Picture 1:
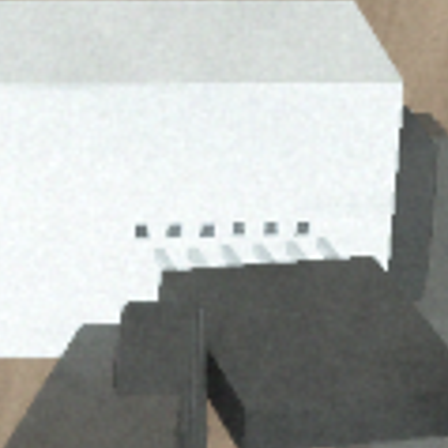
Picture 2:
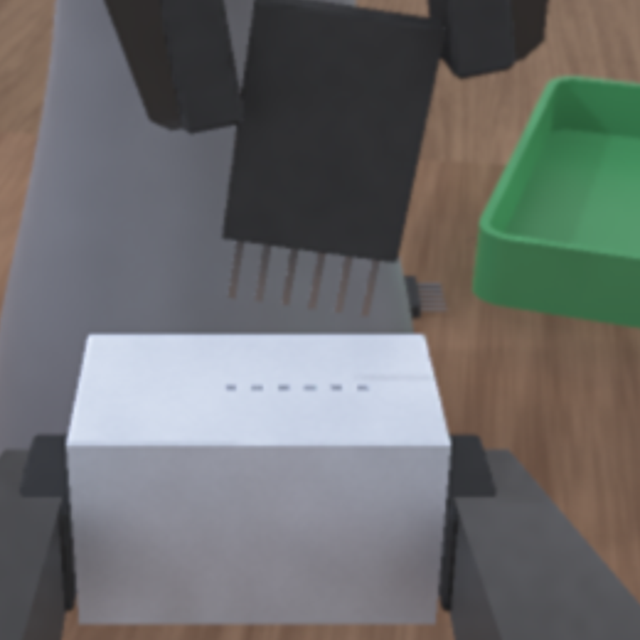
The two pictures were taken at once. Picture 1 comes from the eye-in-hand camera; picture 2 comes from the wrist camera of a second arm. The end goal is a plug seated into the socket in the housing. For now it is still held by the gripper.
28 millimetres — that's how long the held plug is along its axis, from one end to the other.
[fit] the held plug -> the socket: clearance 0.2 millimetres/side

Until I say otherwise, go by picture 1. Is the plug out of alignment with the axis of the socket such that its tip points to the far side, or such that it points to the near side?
Near side
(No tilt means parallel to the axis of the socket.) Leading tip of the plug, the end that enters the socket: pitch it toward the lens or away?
Away
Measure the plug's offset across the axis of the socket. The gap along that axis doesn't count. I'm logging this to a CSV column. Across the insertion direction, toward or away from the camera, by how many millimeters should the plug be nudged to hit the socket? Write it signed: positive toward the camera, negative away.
-1.8
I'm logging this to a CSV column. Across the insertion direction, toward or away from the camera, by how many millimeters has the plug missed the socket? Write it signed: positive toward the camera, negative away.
1.8
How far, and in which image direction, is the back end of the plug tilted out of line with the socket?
7° to the right
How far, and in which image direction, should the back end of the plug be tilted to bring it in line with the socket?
7° to the left
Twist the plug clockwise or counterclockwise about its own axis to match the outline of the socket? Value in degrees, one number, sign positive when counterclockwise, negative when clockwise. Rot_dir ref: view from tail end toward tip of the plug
1
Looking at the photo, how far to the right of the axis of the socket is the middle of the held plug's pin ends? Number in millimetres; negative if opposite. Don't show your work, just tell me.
0.8
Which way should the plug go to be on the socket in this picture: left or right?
left
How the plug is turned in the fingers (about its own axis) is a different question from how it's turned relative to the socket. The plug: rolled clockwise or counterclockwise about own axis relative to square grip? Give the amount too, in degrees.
Clockwise, 6°
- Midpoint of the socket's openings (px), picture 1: (223, 230)
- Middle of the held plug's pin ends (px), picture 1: (240, 247)
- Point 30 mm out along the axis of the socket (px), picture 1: (291, 414)
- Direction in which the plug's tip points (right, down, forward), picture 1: [-0.31, -0.47, 0.82]
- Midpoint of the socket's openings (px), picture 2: (296, 386)
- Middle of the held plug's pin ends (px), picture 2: (298, 305)
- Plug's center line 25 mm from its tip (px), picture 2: (345, 39)
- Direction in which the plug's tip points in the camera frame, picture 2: [-0.14, 0.84, 0.53]
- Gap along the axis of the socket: 7.6 mm
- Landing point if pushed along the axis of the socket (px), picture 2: (296, 377)
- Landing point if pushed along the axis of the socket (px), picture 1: (225, 207)
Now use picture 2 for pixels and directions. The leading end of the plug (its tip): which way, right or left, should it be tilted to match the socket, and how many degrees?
Right, 8°
